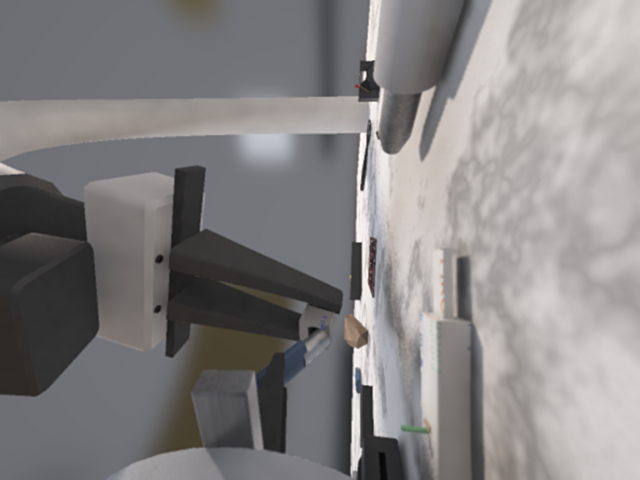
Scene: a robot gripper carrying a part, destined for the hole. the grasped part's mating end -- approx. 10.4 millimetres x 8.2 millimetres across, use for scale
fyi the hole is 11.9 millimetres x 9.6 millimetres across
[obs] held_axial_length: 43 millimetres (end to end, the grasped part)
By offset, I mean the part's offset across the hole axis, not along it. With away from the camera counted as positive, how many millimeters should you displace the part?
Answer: 2.5 mm

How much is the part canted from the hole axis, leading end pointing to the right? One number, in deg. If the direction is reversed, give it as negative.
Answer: +28

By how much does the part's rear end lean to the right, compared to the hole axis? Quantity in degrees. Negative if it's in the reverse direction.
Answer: -28

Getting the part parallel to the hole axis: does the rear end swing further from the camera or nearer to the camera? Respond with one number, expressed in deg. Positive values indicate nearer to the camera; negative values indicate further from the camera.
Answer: +11

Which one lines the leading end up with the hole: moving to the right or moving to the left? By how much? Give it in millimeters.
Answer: 4.6 mm left
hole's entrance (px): [314, 335]
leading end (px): [322, 337]
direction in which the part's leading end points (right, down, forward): [0.67, -0.31, 0.67]
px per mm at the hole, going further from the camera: 1.4
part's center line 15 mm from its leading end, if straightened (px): [316, 358]
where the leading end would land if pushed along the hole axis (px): [323, 335]
